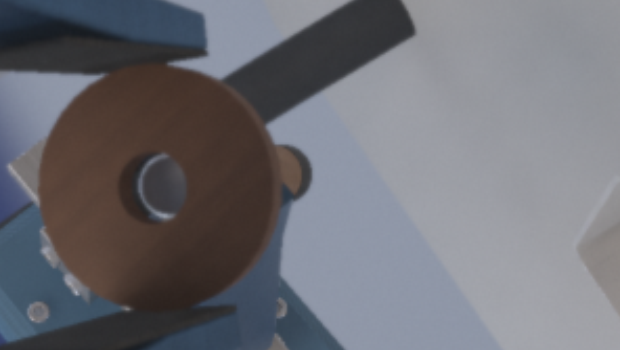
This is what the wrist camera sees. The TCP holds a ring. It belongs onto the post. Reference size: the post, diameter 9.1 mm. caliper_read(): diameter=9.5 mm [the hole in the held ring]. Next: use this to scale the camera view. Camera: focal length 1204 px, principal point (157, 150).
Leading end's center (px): (164, 186)
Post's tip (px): (168, 185)
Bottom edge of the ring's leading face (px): (177, 306)
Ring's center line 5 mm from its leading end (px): (152, 187)
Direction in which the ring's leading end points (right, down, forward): [0.31, -0.01, 0.95]
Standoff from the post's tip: 4 mm
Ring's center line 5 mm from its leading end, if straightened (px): (153, 187)
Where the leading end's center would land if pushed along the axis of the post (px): (174, 185)

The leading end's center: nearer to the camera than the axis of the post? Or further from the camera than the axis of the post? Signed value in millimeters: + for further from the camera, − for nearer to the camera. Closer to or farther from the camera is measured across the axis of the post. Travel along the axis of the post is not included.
-1

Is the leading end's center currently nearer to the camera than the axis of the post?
Yes

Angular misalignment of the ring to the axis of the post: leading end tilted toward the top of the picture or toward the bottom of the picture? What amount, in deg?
0°
